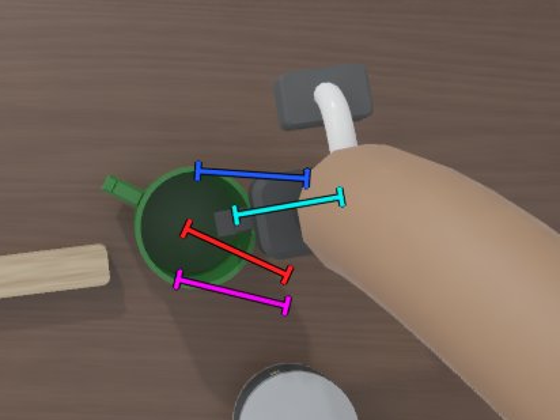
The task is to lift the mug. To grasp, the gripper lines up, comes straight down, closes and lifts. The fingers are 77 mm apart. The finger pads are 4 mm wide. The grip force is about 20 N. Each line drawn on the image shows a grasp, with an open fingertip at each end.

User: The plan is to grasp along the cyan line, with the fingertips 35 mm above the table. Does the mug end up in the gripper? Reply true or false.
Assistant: true
